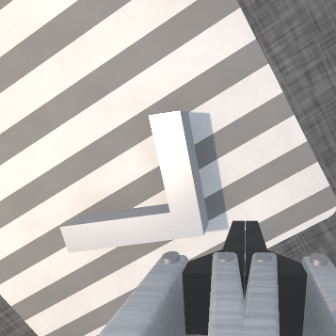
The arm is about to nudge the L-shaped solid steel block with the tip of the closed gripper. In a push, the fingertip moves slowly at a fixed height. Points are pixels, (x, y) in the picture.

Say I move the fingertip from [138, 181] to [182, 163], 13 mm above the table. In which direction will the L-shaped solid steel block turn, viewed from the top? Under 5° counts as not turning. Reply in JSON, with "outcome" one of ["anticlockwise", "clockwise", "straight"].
{"outcome": "clockwise"}

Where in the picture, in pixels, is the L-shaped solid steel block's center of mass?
[154, 200]

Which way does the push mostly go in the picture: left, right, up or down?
right
